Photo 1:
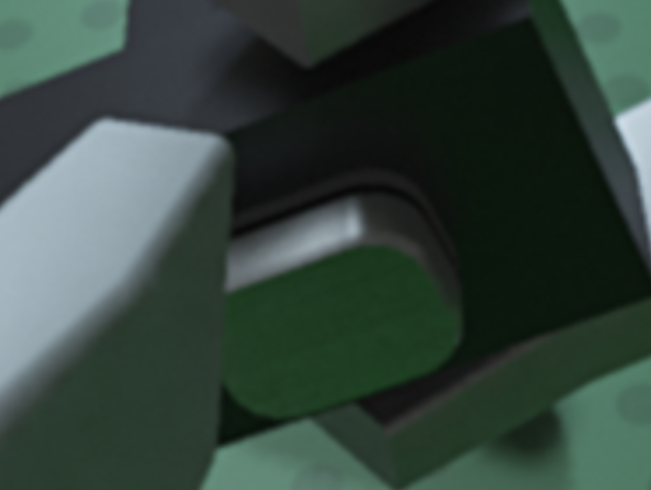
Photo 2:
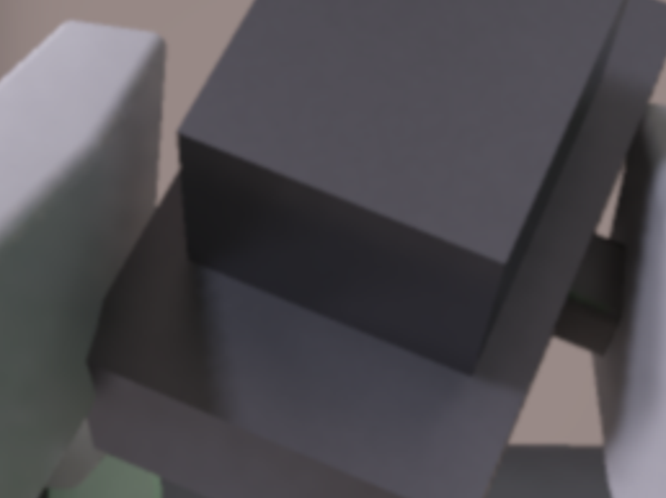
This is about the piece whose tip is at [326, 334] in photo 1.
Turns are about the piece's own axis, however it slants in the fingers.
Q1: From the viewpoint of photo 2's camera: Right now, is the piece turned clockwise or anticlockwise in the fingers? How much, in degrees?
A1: 16.1° clockwise
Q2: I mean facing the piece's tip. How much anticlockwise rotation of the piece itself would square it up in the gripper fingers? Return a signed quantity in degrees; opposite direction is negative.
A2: -16.1
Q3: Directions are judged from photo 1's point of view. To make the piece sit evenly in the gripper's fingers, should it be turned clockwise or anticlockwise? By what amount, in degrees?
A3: 16.1° clockwise
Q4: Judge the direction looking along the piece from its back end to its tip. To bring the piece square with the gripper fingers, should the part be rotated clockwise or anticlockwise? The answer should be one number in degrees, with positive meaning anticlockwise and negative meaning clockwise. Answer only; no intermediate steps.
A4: 16.1
